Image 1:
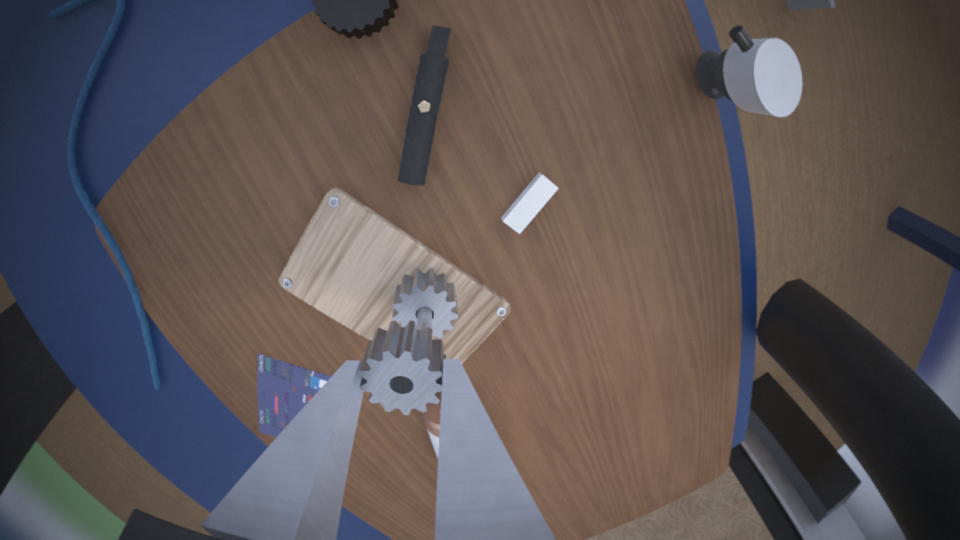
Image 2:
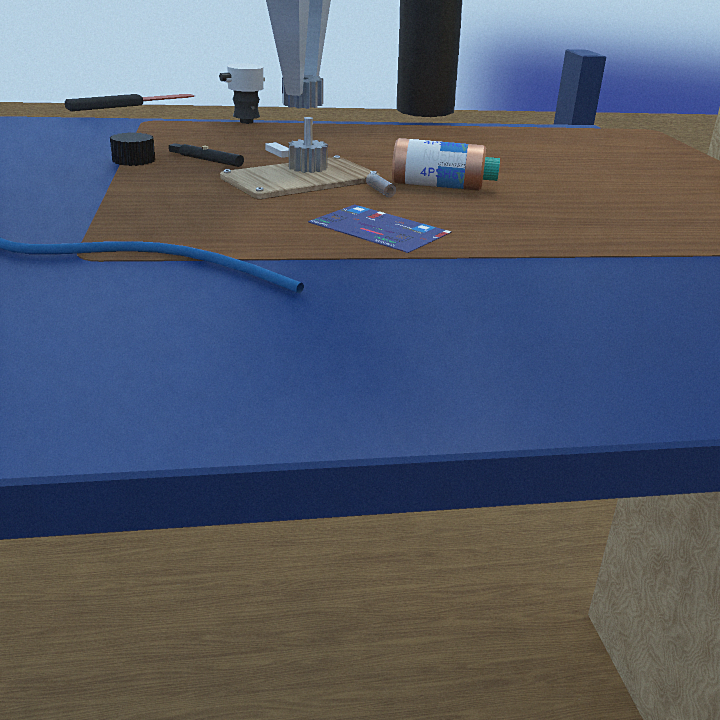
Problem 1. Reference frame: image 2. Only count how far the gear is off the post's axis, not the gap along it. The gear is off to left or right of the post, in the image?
Left

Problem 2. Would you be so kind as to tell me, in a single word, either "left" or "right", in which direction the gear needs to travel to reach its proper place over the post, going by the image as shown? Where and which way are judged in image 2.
right

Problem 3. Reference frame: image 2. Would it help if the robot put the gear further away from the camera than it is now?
Yes

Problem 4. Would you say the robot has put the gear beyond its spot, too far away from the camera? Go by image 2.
No

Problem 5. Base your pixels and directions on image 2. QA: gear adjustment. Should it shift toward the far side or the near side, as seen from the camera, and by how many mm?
Far side, 5.5 mm
